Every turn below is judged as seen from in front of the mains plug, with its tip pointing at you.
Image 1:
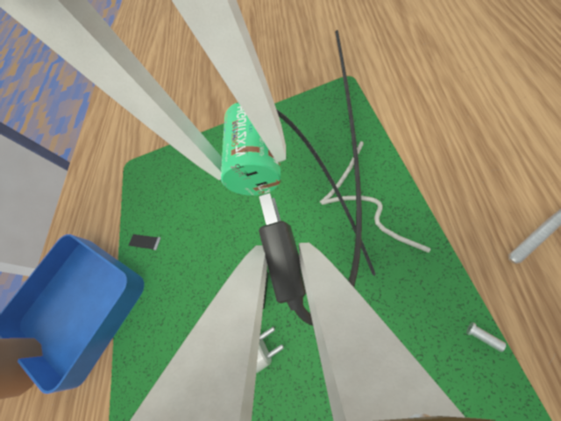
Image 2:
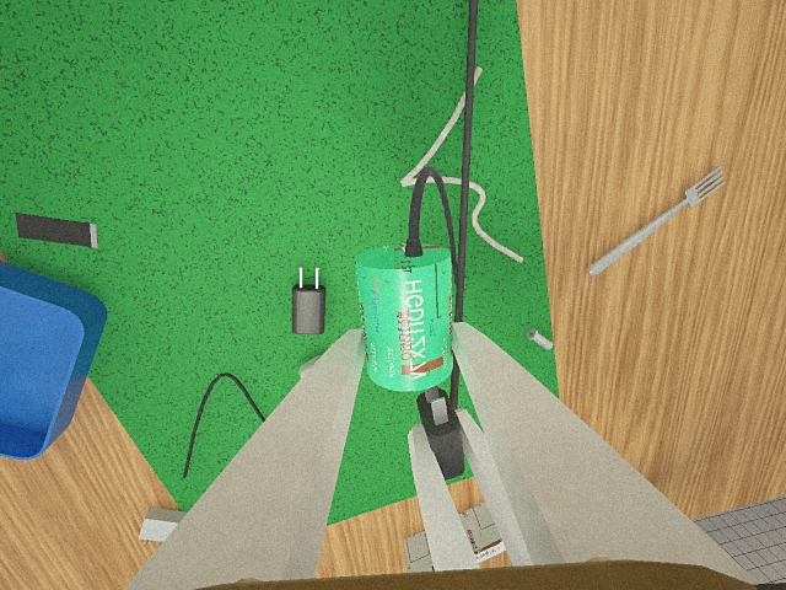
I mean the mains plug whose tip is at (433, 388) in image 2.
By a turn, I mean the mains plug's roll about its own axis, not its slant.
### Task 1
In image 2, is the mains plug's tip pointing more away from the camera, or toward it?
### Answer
Toward
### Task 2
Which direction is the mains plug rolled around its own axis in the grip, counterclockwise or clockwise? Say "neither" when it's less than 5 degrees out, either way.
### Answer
Clockwise
